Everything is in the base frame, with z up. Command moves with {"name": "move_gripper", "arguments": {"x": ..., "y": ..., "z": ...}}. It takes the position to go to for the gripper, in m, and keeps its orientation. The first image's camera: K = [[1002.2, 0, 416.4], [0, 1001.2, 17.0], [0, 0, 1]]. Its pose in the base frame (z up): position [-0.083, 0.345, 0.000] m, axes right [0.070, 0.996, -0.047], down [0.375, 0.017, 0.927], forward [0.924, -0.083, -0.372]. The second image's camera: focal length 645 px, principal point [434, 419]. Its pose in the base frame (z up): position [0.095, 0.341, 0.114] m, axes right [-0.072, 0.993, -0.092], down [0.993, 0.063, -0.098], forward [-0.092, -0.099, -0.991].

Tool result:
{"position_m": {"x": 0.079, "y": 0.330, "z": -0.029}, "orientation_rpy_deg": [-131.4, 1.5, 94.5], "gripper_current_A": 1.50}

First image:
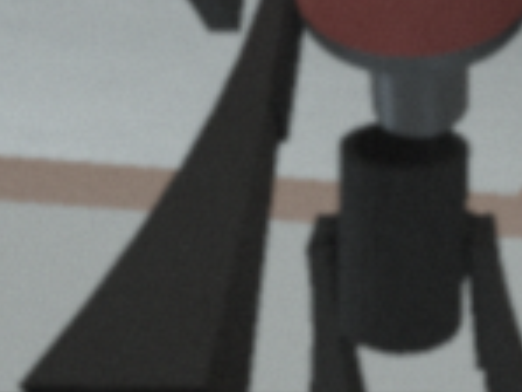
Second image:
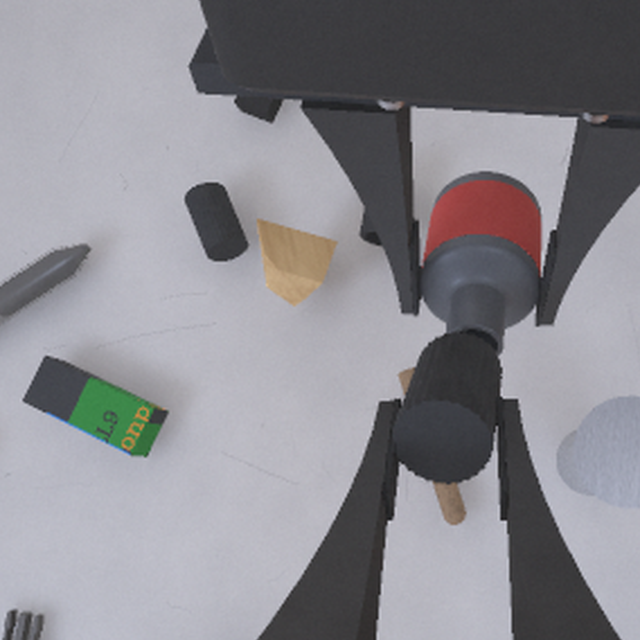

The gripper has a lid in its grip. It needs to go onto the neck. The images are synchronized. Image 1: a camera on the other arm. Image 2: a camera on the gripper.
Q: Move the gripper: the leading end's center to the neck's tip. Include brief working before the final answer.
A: Now at {"x": 0.079, "y": 0.330, "z": -0.029}
Move by {"x": -0.007, "y": 0.003, "z": -0.005}
x: 0.079 - 0.007 = 0.072
y: 0.330 + 0.003 = 0.333
z: -0.029 - 0.005 = -0.034
So: {"name": "move_gripper", "arguments": {"x": 0.072, "y": 0.333, "z": -0.034}}
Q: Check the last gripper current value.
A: 1.50 A
